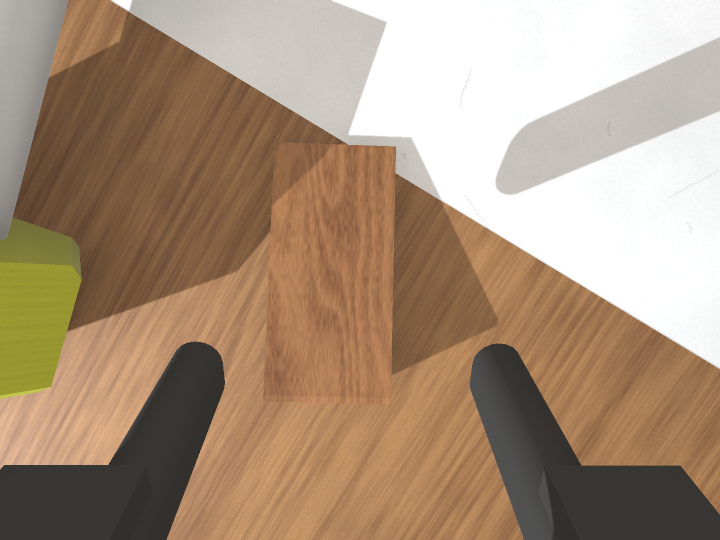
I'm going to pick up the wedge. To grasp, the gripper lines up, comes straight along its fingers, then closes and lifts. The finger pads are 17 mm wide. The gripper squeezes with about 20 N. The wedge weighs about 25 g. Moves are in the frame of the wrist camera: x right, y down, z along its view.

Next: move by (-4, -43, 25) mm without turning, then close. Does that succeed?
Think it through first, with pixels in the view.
Open fingertips: (233, 207) and (436, 210)
Their height above the table: 21 mm
Way in: clear.
Between the pads: nothing. They close 9 mm short of it.
Answer: No

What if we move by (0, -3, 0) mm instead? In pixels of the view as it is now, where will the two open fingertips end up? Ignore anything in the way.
(224, 358) and (470, 359)

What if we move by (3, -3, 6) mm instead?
(243, 351) and (476, 352)

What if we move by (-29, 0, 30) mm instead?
(157, 349) and (354, 350)

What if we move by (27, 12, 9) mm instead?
(339, 409) and (567, 410)

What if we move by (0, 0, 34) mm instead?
(253, 348) and (444, 350)

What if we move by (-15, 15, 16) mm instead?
(187, 412) and (403, 413)
